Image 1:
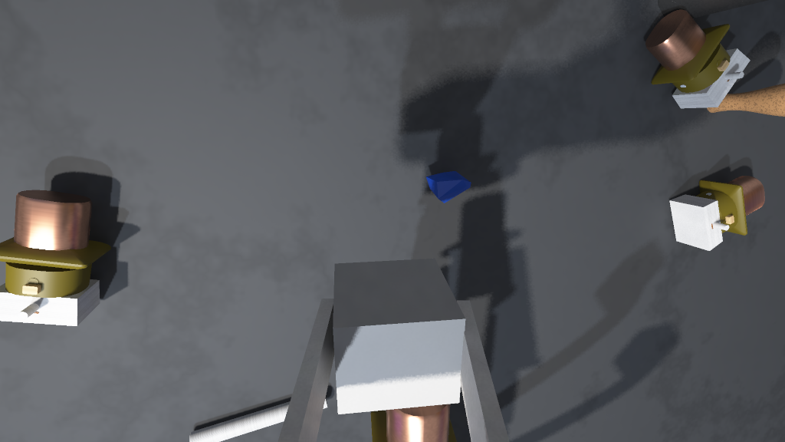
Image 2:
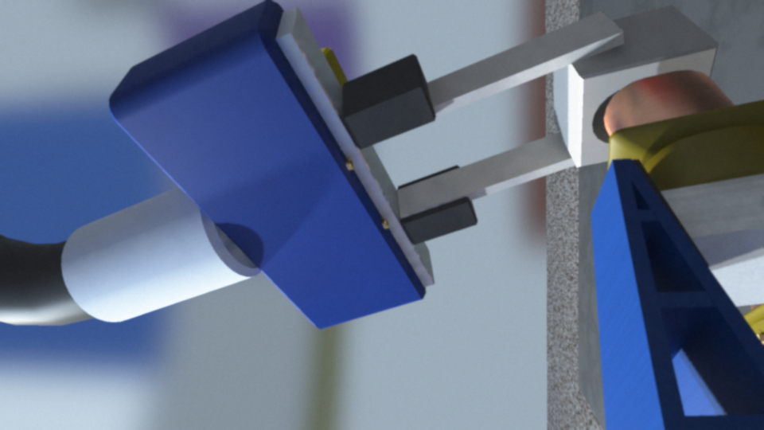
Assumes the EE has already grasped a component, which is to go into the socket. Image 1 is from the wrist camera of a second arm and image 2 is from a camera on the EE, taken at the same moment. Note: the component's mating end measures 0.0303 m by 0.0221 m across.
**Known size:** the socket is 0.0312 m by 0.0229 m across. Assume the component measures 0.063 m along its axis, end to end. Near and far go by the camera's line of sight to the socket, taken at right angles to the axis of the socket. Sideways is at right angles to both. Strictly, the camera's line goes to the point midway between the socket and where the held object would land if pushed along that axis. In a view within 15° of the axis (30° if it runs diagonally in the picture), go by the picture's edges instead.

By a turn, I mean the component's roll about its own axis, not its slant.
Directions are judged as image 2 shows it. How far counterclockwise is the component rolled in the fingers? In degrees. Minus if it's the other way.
14.9
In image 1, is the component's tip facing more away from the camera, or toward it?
toward
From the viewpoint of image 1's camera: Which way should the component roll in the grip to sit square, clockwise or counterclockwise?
counterclockwise
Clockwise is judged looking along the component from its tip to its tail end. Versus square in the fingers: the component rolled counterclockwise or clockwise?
clockwise
